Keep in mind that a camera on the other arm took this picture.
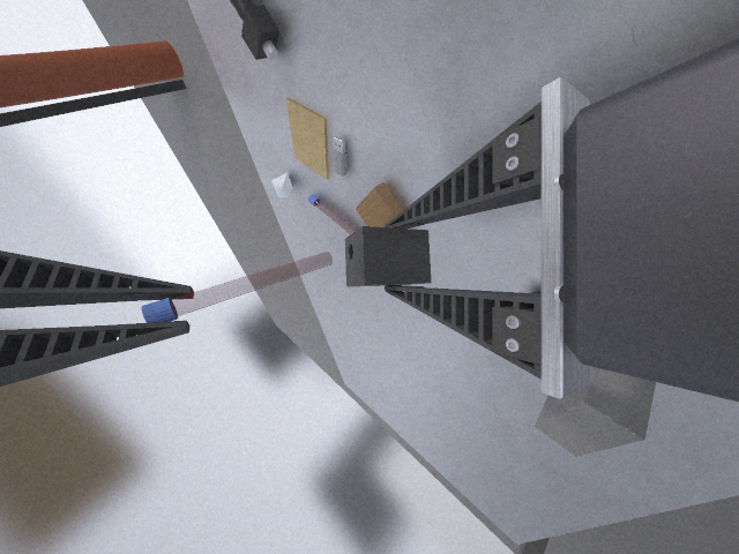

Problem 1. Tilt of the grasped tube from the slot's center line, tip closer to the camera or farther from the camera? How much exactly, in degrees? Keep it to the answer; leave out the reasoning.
Farther, 9 degrees
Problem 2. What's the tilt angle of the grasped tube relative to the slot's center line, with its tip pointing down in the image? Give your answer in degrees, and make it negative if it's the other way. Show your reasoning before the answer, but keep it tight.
Tip at (329, 257)
50 mm back along its center line: (252, 282)
If it were straight, that would be at (247, 256)
The difference has a component of 25.3 px down in the image
At about 1.71 px/mm, that's 25.3 / 1.71 = 14.8 mm
Its tail end leans asin(14.8 / 50) = 17° that way, so its tip points up in the image
So: -17
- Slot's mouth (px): (350, 252)
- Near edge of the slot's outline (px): (352, 252)
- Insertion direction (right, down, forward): [0.93, -0.01, 0.36]
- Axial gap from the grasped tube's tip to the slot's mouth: 12.4 mm
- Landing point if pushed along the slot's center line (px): (347, 258)
